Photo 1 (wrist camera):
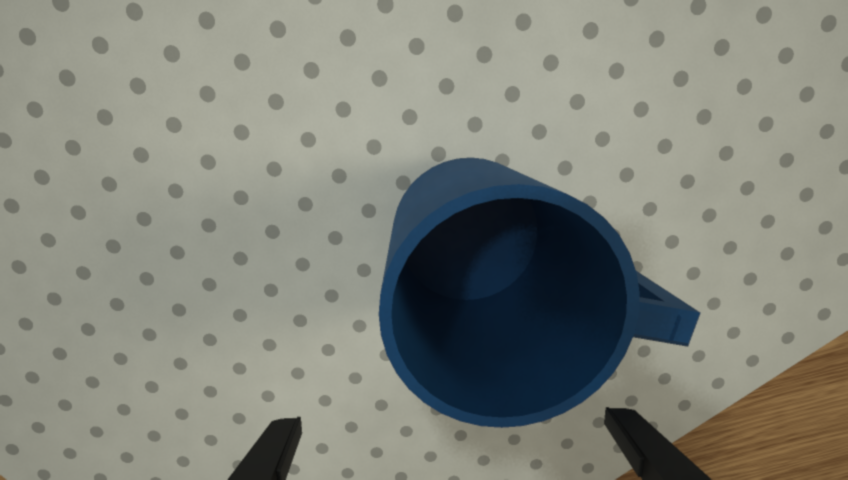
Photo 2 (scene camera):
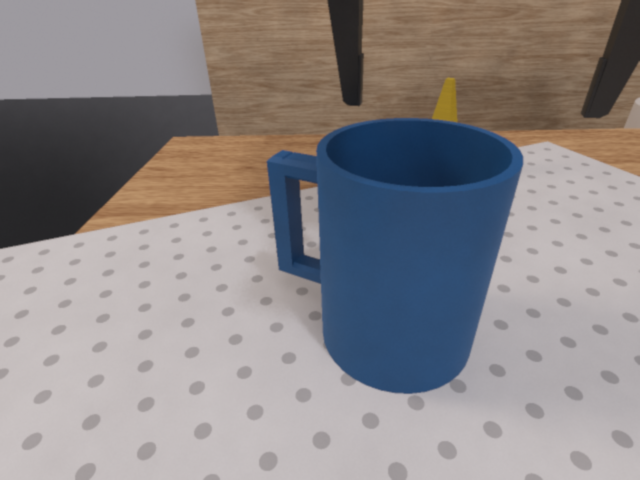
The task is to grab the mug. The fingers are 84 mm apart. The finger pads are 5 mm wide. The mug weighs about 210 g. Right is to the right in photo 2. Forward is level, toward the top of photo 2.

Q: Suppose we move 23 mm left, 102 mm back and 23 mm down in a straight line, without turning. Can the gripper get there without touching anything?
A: No.
